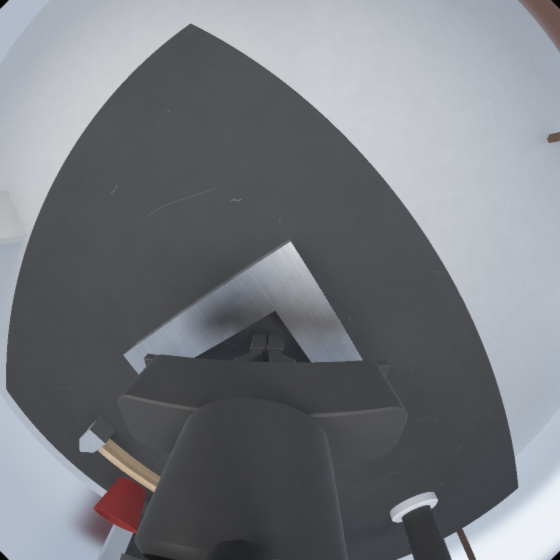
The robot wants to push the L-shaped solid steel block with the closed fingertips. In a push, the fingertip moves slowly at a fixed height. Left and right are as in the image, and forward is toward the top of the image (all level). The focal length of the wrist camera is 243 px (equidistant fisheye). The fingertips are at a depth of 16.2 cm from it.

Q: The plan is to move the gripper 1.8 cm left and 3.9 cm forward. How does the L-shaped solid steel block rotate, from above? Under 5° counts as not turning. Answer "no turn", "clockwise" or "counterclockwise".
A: no turn

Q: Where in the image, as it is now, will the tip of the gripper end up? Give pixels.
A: (239, 286)
